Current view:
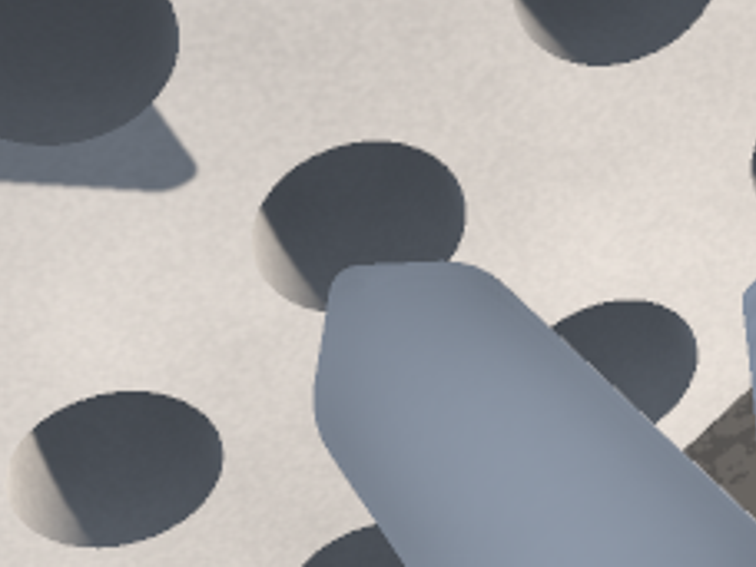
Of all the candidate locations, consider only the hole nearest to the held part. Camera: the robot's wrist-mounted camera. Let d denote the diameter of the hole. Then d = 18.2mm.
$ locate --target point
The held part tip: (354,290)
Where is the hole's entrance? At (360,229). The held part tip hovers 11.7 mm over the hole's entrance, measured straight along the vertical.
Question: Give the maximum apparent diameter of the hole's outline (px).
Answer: 219
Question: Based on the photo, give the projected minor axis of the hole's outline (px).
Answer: 165
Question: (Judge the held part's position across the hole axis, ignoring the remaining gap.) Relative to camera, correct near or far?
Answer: Far
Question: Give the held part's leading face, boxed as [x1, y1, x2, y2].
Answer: [329, 265, 378, 315]
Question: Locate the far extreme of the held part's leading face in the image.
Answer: (360,313)
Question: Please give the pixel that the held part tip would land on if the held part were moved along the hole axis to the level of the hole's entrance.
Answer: (335,193)
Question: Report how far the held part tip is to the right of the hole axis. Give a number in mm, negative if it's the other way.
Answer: -1.5
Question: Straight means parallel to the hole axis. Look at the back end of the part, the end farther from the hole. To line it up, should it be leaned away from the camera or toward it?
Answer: Away
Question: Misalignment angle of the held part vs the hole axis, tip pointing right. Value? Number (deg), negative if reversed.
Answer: -14.8
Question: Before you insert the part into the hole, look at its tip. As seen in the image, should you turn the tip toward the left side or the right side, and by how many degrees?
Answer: The right side, 14.8 degrees
